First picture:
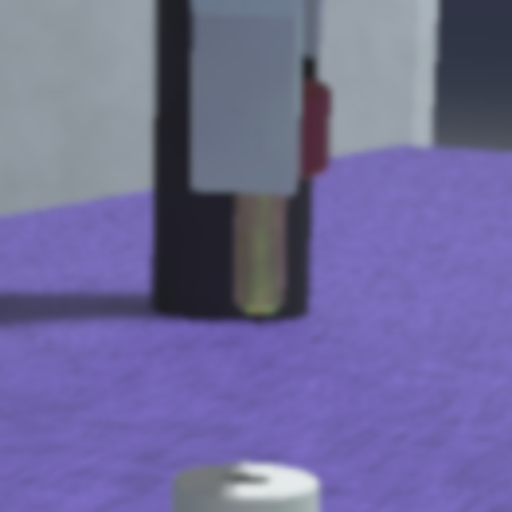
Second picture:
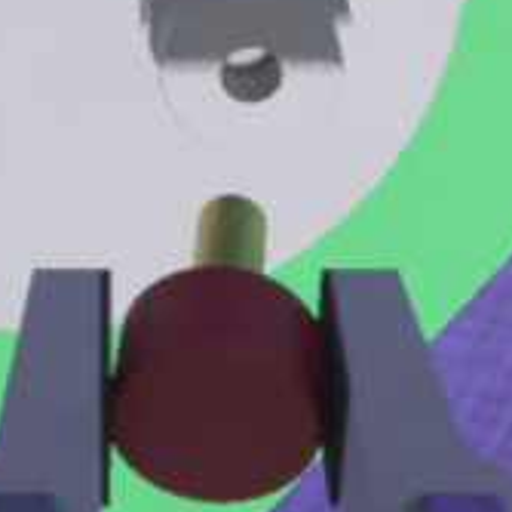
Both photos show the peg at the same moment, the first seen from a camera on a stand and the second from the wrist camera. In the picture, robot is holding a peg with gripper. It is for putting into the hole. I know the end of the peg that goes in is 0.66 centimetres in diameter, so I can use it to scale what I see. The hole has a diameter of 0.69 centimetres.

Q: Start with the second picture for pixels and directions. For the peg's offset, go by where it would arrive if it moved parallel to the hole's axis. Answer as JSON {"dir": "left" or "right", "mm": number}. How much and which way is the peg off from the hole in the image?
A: {"dir": "left", "mm": 3.5}
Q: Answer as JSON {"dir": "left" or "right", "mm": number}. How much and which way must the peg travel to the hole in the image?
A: {"dir": "right", "mm": 3.5}
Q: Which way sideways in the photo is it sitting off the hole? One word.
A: left
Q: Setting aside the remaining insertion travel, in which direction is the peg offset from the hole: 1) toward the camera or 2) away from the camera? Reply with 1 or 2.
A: 2
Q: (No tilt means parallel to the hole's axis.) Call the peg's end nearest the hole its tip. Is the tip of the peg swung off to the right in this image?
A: Yes.
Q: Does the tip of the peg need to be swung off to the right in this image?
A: No.
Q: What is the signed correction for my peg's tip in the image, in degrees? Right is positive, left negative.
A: -6°
